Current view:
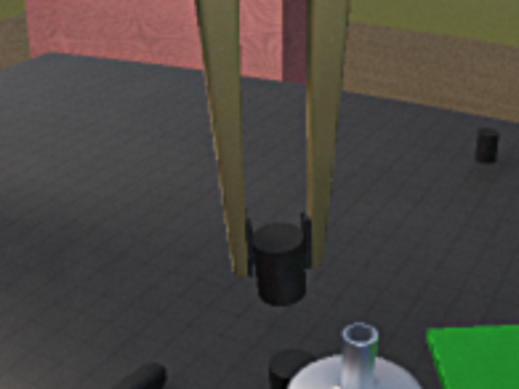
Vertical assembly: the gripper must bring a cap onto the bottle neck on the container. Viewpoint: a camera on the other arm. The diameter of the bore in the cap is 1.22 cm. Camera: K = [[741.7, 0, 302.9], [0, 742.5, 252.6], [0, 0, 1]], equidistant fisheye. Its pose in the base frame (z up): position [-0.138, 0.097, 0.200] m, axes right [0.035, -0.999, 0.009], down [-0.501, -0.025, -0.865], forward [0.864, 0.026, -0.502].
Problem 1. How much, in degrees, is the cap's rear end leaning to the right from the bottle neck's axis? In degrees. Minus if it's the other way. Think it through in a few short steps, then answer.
Bottom at (282, 291)
20 mm back along its center line: (277, 241)
If it were straight, that would be at (282, 236)
The difference has a component of 3.7 px to the left
At about 3.28 px/mm, that's 3.7 / 3.28 = 1.1 mm
Its rear end leans asin(1.1 / 20) = 3° that way, so its bottom points to the right
=> -3
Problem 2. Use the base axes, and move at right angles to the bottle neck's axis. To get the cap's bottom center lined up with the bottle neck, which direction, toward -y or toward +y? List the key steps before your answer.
Move to the right ≈ 24.6 mm, along [0.00, -1.00, 0.00]
Move further from the camera ≈ -16.1 mm, along [1.00, 0.00, 0.00]
y: 24.6 × -1.0 + -16.1 × 0.0 = -24.6 mm
=> -y
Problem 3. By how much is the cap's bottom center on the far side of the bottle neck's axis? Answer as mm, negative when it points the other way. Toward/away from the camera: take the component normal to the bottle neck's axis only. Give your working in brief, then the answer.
Bottom at (282, 291), bottle neck at (360, 333)
Gap along the axis ≈ 4.2 mm
Pushed straight on, it lands at (282, 302)
Its miss has a component of 29.6 px further from the camera
Scale that way ≈ 1.83 px/mm
Offset = 29.6 / 1.83 = 16.2 mm
=> +16.2
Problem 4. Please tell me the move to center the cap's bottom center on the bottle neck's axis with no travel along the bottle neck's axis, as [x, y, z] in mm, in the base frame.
[-16.1, -24.6, 0.0]
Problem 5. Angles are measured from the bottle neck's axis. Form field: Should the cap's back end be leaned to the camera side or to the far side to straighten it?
The back end should be leaned 8° to the far side.
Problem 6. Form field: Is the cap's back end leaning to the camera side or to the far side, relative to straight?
The back end leans 8° to the camera side.
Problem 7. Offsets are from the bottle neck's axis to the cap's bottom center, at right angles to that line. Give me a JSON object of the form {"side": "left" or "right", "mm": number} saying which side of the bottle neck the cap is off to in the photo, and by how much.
{"side": "left", "mm": 24.6}
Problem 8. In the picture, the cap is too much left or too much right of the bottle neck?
Too much left
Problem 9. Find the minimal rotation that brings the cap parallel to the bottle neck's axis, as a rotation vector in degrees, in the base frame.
[3, 8, 0]
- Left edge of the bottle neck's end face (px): (342, 333)
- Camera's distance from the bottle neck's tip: 22.6 cm
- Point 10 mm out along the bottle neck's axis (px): (361, 306)
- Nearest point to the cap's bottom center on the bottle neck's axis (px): (360, 322)
